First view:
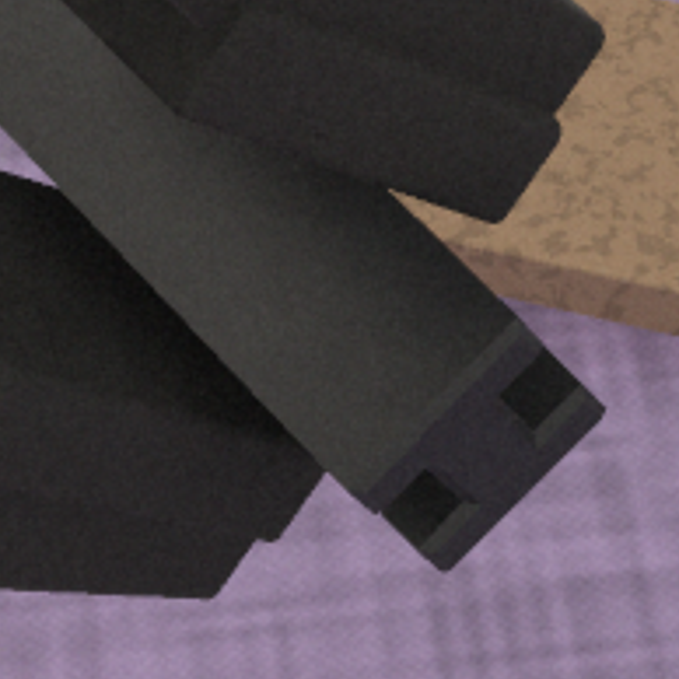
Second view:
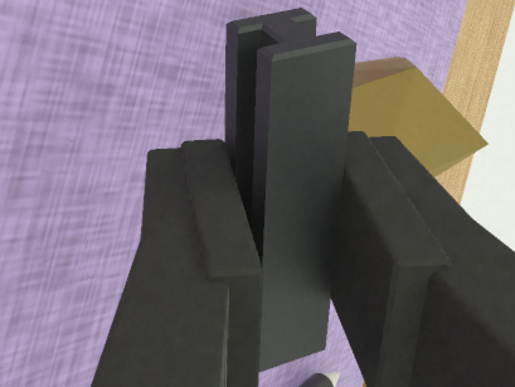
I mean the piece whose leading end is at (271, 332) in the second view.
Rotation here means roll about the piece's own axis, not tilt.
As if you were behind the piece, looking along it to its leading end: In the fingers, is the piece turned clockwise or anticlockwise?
Anticlockwise
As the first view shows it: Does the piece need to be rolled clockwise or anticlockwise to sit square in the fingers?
Anticlockwise
